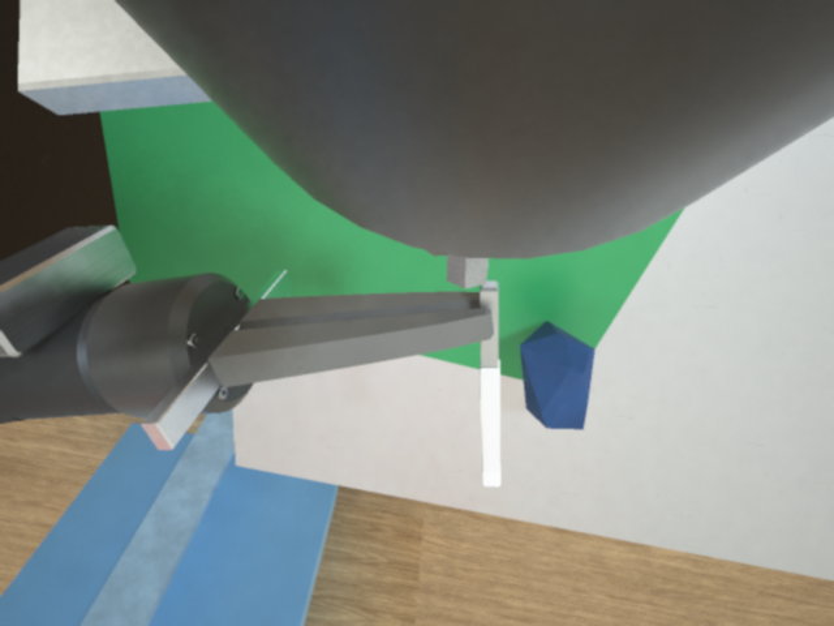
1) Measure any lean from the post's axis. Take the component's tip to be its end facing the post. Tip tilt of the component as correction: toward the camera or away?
As correction, the tip should be tilted 7° toward the camera.

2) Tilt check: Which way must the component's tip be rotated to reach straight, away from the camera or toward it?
The tip must be rotated 7° toward the camera.

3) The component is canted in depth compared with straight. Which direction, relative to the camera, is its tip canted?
Away from the camera

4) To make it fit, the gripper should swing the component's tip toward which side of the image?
Right

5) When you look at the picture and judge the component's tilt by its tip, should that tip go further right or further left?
The tip should go further right.

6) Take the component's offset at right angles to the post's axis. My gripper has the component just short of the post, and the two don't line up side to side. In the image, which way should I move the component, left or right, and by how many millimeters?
Right, 7.1 mm

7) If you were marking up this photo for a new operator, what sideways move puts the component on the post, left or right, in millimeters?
Right, 7.1 mm
